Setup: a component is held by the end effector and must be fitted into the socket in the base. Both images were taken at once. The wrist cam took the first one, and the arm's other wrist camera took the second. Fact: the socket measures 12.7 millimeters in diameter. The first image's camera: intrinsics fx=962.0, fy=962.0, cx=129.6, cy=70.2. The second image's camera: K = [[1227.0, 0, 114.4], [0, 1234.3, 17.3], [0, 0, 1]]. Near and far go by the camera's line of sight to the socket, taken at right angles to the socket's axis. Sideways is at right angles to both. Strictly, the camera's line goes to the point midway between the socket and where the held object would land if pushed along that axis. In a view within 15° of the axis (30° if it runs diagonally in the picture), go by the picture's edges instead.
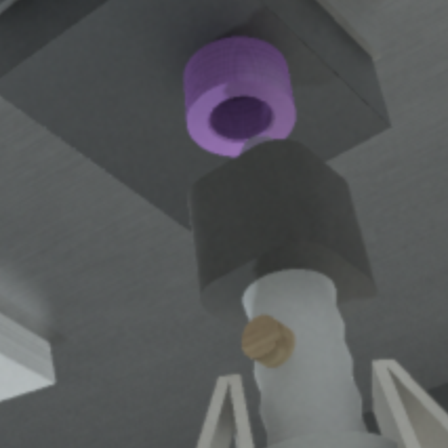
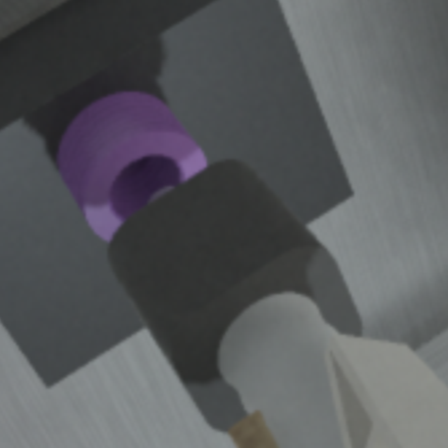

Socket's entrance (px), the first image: (241, 120)
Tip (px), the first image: (259, 146)
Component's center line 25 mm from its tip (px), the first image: (280, 252)
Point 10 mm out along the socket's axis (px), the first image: (246, 157)
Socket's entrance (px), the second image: (147, 189)
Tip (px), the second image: (165, 204)
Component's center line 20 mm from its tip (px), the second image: (223, 280)
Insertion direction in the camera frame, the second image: [-0.37, -0.44, 0.82]
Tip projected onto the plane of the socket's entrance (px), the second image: (145, 175)
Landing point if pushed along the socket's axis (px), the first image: (255, 115)
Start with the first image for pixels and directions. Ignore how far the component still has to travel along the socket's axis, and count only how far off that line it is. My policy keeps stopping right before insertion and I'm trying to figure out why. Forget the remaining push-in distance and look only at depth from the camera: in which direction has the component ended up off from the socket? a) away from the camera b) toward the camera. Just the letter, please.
b
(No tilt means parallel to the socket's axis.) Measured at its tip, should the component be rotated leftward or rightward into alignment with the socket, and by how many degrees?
Rightward, 2°
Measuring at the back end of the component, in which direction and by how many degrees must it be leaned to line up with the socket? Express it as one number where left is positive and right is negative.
+2°
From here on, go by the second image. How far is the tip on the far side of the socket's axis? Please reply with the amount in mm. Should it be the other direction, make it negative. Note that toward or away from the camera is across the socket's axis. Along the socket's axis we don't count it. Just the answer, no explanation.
-3
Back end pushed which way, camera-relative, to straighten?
Away from the camera.
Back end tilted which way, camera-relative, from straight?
Toward the camera.
